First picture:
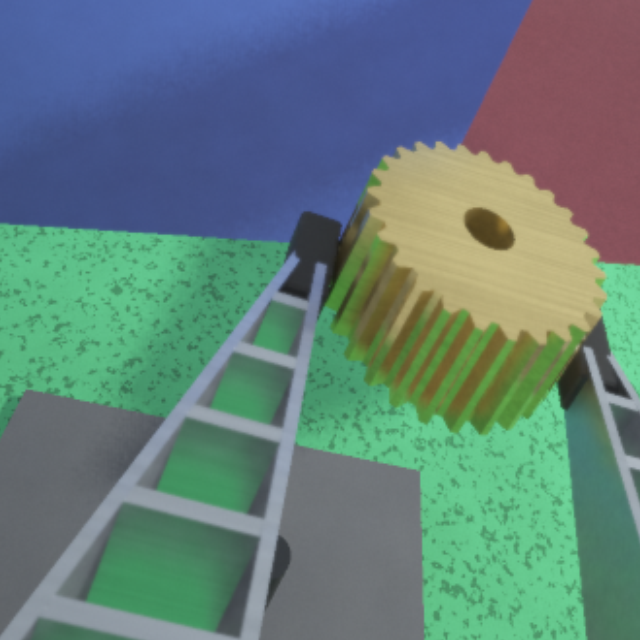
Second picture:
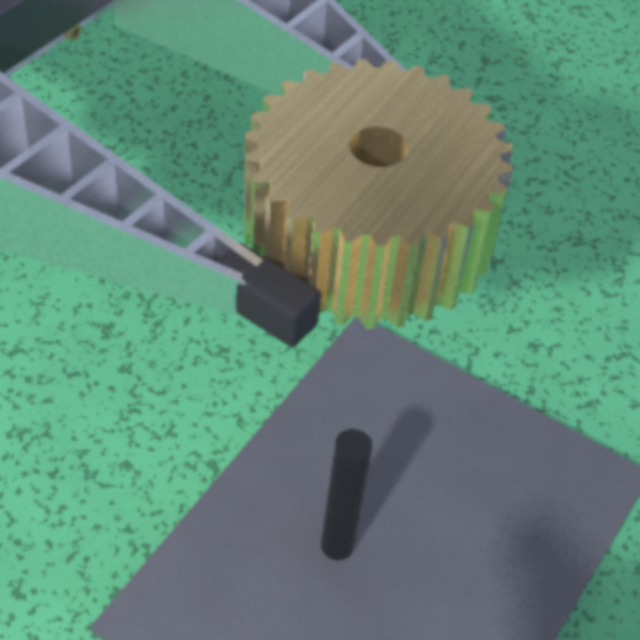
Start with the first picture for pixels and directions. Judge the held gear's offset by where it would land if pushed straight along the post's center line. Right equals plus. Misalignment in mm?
8.4 mm
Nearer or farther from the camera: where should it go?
nearer
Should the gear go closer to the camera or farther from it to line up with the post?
Closer
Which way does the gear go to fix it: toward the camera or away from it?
Toward the camera, 3.1 mm.
